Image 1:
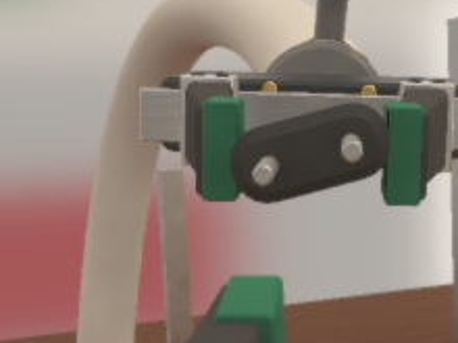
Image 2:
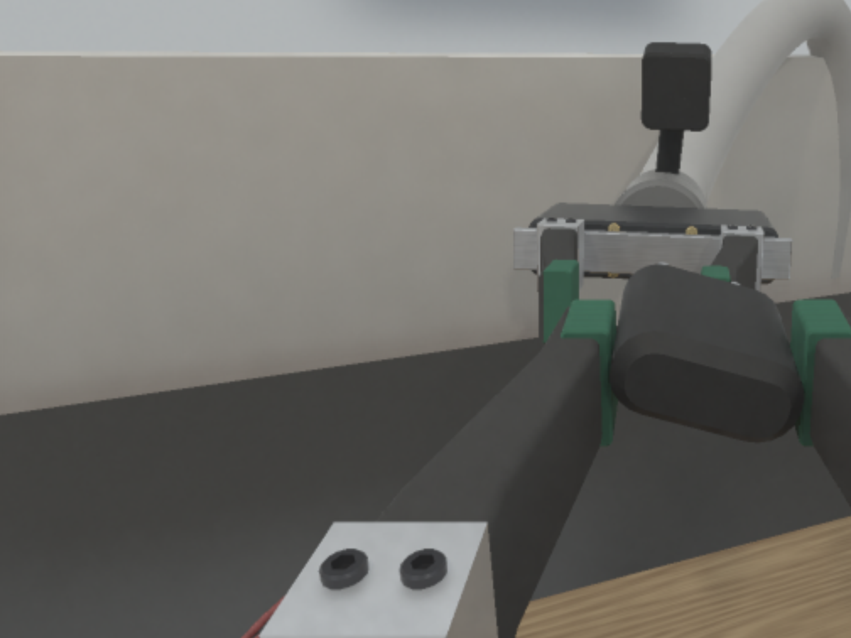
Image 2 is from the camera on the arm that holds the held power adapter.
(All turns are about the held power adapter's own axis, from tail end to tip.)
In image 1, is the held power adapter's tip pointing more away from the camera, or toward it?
toward
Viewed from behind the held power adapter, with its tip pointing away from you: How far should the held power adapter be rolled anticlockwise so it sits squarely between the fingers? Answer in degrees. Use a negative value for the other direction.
17
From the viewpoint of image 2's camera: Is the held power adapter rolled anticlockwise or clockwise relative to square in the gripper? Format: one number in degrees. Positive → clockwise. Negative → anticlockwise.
17
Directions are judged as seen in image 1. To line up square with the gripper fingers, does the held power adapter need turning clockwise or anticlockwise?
clockwise
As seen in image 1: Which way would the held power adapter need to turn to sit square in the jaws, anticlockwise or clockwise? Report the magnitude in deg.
clockwise, 17°
